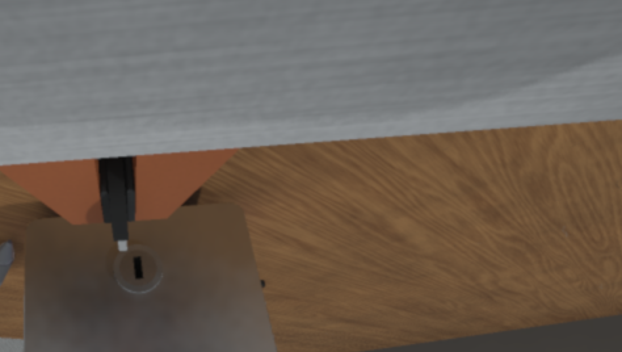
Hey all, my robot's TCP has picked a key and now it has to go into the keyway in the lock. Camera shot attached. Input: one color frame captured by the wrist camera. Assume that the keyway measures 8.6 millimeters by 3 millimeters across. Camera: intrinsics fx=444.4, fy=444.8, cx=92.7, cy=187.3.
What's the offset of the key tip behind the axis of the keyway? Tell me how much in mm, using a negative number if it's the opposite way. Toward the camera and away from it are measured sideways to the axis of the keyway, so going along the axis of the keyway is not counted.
-5.5
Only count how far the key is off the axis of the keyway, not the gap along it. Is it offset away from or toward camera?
Toward
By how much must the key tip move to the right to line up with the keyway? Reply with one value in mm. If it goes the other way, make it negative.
4.8
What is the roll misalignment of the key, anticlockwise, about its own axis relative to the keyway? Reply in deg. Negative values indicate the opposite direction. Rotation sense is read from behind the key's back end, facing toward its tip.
-1
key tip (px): (123,246)
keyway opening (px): (138,267)
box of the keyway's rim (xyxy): [132, 256, 143, 279]
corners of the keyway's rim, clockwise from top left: (132,256), (140,256), (143,278), (135,279)
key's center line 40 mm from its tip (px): (116,183)
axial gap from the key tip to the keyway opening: 37.8 mm
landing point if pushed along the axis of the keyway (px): (125,282)
